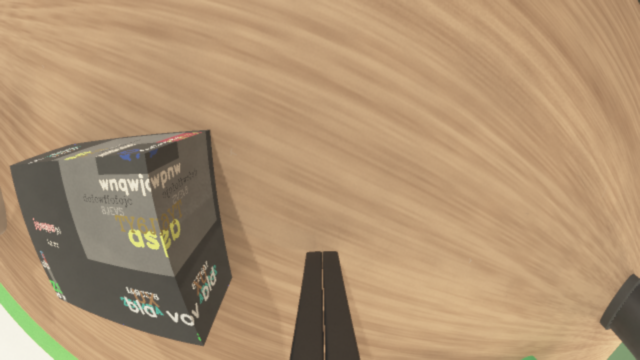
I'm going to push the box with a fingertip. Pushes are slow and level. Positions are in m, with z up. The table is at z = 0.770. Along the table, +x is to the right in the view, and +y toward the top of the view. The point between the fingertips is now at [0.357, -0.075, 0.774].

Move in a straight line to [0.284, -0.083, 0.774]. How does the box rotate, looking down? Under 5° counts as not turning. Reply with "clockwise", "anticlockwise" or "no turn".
clockwise

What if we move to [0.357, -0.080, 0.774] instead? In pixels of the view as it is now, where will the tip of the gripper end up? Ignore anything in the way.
[322, 265]
